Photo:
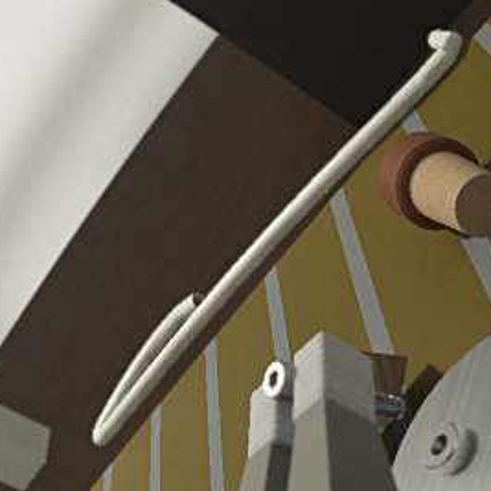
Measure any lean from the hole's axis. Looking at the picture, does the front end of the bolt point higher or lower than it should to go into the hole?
higher

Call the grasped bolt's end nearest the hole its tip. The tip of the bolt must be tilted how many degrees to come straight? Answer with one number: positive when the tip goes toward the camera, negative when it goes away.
+8°

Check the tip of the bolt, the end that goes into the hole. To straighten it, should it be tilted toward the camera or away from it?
Toward the camera

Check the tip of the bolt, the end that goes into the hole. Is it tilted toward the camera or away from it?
Away from it

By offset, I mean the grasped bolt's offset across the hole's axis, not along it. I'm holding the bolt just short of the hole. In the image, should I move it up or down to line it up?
down
